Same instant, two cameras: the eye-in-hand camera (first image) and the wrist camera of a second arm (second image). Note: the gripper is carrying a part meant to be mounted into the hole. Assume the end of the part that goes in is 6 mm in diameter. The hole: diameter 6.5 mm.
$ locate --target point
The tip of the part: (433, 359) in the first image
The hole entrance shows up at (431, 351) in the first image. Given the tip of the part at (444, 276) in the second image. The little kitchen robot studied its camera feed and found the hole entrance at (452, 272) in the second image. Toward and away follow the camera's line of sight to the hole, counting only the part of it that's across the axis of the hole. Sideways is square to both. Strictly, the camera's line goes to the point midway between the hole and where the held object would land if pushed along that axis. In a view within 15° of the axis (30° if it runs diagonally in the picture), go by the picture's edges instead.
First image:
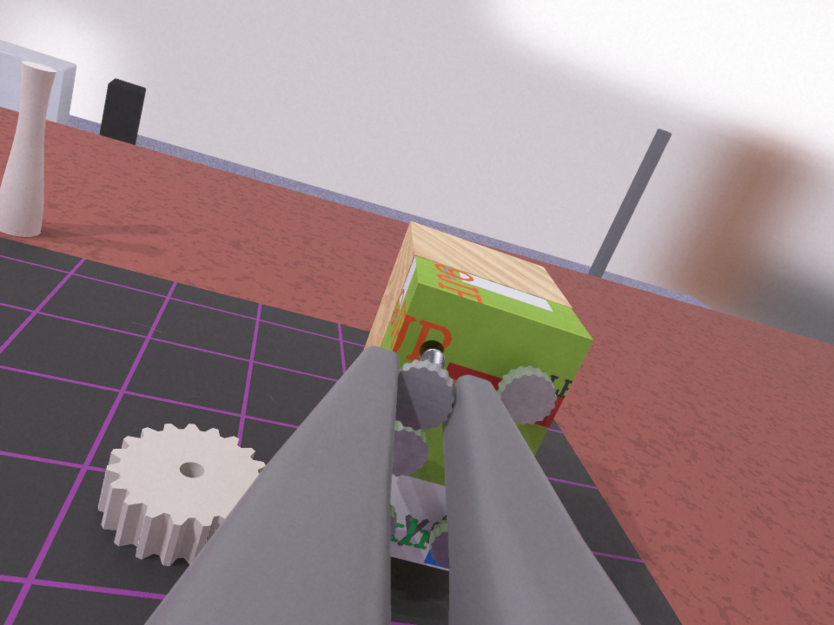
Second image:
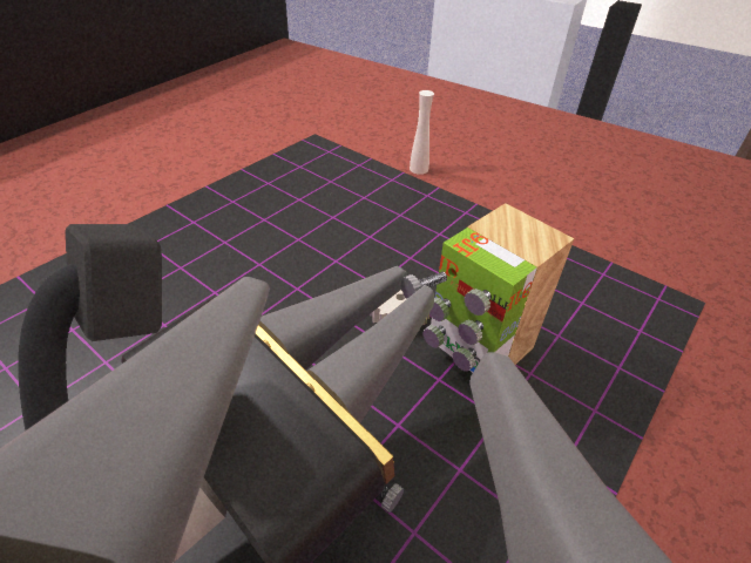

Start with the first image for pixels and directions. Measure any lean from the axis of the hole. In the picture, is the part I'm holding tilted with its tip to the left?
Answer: No
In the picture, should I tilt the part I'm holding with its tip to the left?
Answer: Yes
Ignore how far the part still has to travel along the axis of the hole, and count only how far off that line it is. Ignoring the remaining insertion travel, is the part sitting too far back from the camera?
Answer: No.
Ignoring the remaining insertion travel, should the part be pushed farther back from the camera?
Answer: Yes.
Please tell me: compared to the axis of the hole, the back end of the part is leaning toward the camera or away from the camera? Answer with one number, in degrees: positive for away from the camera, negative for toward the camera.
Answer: -9
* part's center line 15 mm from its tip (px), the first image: (425, 381)
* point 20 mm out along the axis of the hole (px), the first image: (437, 389)
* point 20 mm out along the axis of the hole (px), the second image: (429, 288)
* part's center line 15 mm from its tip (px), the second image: (423, 283)
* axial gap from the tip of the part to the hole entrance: 7.0 mm
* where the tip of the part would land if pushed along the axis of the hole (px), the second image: (452, 271)
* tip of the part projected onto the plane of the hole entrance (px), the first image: (431, 347)
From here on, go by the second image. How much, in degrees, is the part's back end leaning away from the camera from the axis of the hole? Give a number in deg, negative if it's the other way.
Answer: 3
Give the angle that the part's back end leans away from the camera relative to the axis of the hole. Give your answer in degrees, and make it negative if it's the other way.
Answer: 3
